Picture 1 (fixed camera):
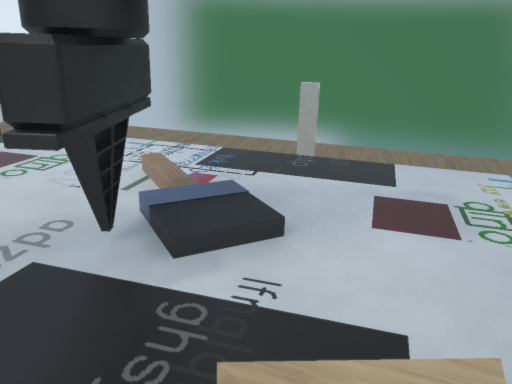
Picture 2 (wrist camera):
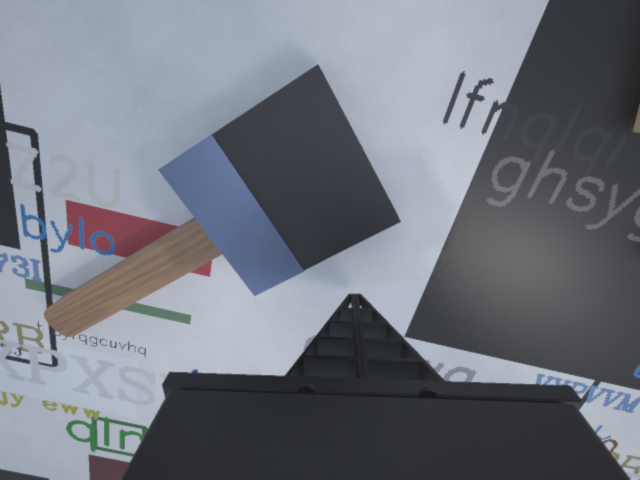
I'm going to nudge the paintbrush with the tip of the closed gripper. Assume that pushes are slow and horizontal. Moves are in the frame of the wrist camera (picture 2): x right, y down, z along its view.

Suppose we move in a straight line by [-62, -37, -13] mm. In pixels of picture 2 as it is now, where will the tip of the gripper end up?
[210, 214]

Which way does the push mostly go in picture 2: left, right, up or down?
left

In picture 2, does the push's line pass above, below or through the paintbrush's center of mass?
Through it

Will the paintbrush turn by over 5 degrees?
No
